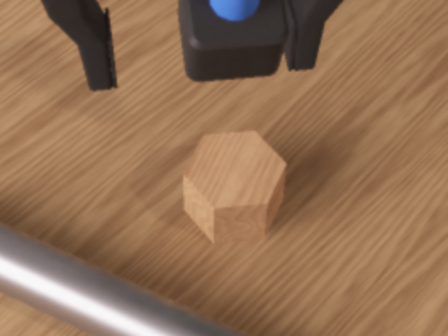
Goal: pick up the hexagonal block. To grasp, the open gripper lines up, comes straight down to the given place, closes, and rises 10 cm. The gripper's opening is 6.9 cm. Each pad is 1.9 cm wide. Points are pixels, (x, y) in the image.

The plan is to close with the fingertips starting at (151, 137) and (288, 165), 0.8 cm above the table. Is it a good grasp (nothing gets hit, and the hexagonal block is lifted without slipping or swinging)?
No
